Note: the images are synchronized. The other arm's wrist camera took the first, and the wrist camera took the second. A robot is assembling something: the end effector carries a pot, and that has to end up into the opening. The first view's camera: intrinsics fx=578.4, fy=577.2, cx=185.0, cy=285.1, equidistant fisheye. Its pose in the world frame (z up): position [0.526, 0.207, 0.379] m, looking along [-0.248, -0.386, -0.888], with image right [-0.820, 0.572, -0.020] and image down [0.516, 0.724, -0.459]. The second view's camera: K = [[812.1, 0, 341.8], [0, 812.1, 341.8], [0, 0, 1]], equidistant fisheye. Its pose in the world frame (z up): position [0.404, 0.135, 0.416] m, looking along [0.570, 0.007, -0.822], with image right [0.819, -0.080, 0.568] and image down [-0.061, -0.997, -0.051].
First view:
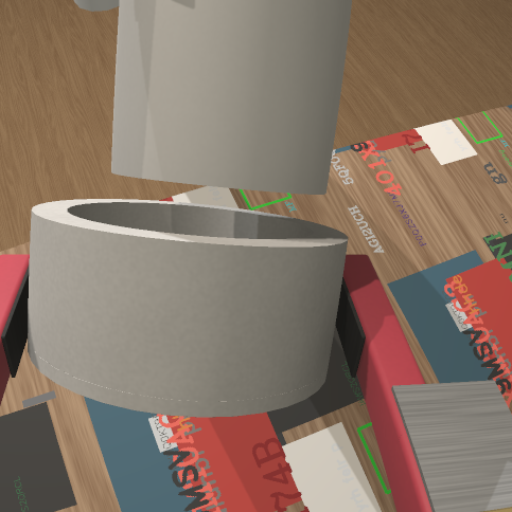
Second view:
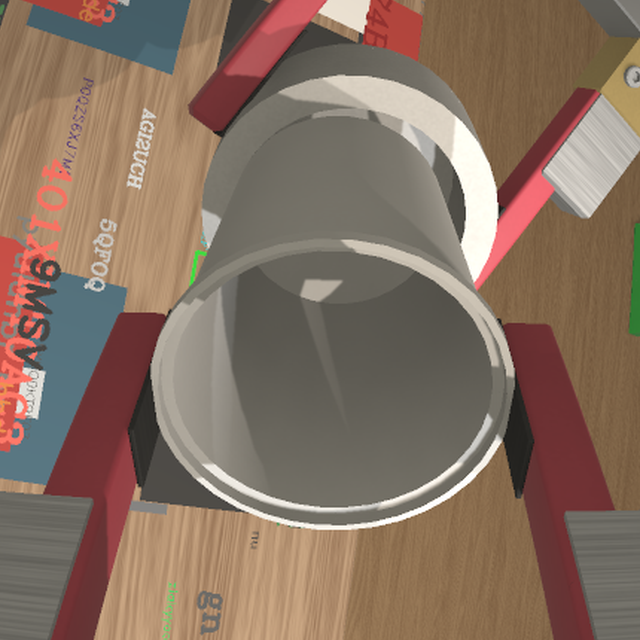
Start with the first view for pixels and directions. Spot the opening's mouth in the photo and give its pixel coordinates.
x=190, y=217
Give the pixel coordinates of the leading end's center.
x=218, y=180
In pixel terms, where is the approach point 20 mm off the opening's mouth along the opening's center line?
x=200, y=106
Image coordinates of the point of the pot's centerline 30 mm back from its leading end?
x=234, y=14
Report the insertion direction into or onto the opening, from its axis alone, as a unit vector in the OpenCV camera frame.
[-0.09, 0.97, 0.23]
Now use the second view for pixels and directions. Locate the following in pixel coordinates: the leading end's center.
x=338, y=215
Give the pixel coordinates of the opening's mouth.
x=349, y=219
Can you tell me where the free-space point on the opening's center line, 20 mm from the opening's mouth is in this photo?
x=349, y=270
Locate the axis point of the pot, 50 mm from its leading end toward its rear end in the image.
x=332, y=383
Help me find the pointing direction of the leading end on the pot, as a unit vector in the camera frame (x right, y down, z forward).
[0.01, -0.56, 0.83]
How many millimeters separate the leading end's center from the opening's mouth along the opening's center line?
7.1 mm
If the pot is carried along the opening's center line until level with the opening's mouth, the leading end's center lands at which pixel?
x=338, y=199
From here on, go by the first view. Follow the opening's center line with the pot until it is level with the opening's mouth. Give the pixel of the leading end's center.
x=214, y=220
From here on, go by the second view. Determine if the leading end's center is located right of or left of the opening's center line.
left
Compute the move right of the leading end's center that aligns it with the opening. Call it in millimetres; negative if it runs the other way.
+2.1
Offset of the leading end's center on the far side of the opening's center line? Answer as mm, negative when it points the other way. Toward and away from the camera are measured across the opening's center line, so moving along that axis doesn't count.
-4.1
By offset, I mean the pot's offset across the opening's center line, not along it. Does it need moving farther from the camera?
Yes.
